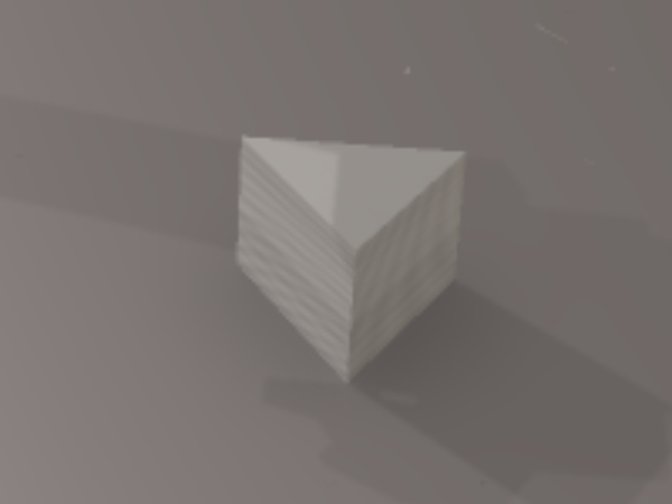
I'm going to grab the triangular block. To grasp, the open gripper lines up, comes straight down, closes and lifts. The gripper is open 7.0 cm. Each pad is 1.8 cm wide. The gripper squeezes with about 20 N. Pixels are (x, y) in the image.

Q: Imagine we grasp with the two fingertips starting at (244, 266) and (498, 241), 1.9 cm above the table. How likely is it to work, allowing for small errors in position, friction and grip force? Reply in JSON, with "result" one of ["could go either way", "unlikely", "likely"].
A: {"result": "could go either way"}
